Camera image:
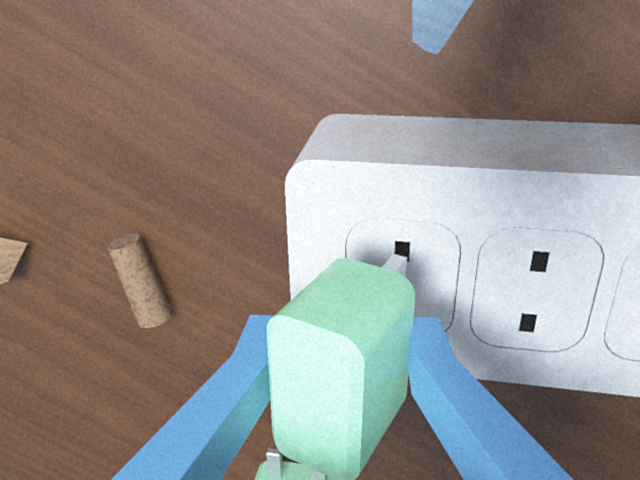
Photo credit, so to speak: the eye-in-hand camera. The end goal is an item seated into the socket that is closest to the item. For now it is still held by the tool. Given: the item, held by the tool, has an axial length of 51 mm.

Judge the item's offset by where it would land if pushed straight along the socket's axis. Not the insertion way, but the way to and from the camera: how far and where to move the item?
2 mm farther from the camera
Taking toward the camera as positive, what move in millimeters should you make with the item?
-2 mm
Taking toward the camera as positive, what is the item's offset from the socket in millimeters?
2 mm
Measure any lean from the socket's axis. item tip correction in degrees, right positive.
-19
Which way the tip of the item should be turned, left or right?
It should be turned to the left.
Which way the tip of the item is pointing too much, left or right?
It points too much to the right.
